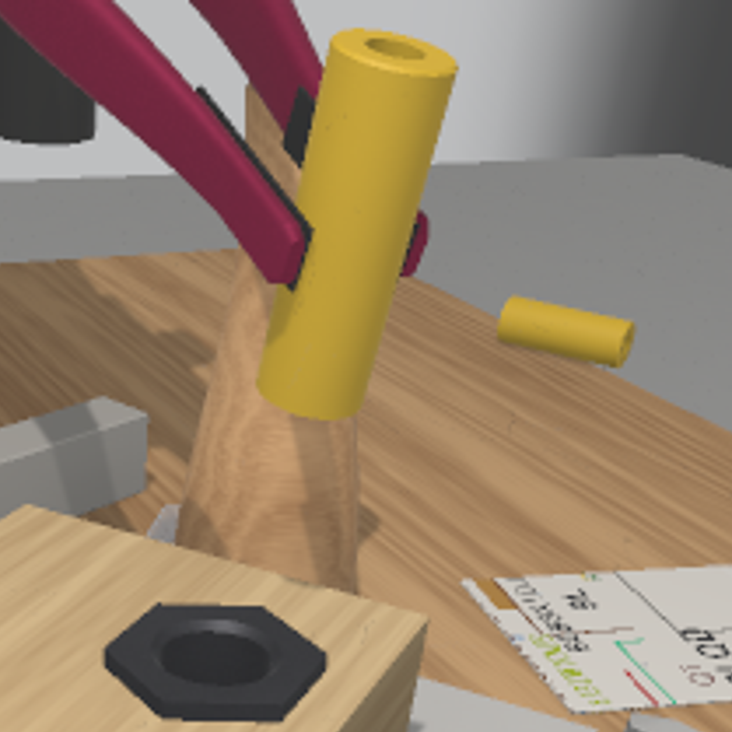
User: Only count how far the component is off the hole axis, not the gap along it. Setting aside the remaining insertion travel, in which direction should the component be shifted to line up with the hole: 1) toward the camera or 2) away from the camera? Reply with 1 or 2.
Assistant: 1
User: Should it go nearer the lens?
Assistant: Yes
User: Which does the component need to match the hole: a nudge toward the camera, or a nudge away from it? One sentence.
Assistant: It needs a nudge toward the camera.
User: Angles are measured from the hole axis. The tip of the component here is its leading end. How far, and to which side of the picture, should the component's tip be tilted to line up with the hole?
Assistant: 7° to the right
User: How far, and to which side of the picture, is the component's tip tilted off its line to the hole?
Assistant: 7° to the left
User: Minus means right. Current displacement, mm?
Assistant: -9.7 mm
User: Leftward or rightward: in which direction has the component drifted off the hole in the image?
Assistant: Rightward
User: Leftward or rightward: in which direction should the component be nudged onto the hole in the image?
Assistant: Leftward
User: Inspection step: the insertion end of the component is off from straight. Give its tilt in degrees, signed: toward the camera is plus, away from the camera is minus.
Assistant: -7°
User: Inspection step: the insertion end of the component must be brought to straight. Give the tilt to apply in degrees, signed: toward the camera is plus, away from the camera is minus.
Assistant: 7°
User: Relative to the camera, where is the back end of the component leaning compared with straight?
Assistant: Toward the camera
